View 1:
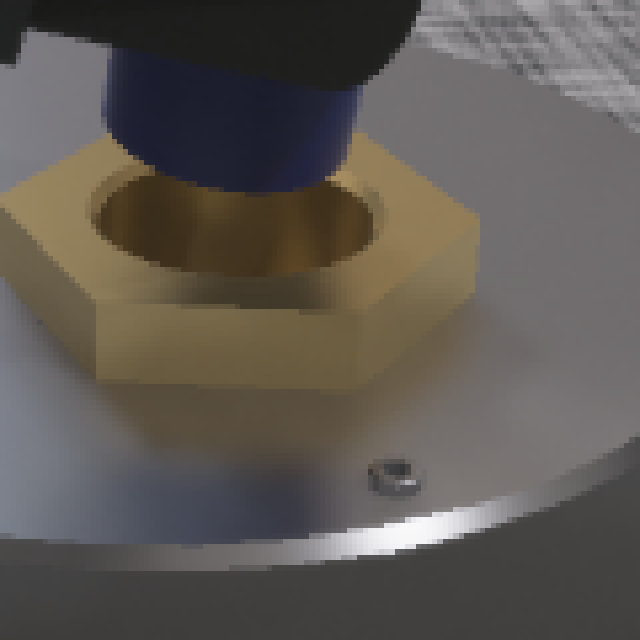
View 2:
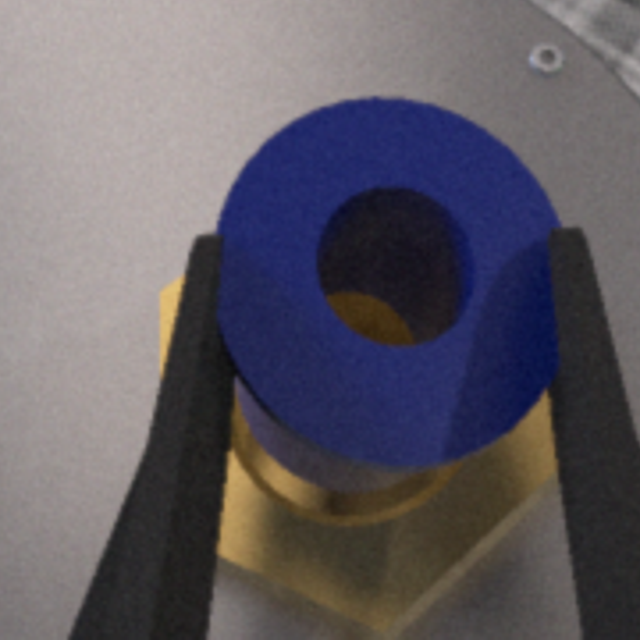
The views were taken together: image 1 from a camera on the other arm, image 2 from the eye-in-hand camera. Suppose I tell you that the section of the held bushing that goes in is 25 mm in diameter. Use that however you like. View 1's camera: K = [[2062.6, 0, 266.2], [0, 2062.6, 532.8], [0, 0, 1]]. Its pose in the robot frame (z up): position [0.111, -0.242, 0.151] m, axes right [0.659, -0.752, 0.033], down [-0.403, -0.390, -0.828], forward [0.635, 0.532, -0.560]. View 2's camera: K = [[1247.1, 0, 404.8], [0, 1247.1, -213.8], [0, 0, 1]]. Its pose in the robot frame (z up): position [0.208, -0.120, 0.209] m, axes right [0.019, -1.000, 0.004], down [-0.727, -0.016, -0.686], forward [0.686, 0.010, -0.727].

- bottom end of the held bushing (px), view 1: (226, 124)
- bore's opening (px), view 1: (237, 208)
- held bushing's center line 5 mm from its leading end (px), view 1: (234, 79)
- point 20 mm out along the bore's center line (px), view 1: (242, 20)
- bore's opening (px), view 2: (353, 373)
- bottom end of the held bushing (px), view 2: (351, 362)
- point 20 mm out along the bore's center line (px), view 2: (348, 306)
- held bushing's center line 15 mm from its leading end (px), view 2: (374, 310)
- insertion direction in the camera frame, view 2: [0.00, 0.69, 0.73]
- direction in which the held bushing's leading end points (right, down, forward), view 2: [-0.19, 0.67, 0.72]
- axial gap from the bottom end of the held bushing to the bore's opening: 10 mm
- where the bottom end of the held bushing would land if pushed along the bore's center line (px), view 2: (353, 393)
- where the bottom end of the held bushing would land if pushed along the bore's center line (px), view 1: (224, 215)

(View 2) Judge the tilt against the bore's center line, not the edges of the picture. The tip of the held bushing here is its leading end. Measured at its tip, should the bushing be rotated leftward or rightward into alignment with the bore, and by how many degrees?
Rightward, 10°

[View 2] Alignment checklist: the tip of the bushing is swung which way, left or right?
left

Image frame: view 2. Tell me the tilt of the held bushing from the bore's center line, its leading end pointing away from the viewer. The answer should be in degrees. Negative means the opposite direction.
1

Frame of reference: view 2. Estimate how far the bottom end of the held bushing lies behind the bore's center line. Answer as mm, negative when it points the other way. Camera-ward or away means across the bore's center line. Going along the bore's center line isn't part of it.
-2

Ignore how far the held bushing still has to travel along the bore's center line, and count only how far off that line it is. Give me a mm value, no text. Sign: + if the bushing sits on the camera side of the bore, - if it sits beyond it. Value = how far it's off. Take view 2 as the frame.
2

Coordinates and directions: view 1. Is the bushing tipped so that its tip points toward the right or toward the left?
Its tip points toward the left.

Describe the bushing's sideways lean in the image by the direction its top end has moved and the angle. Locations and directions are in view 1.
Right, 8°
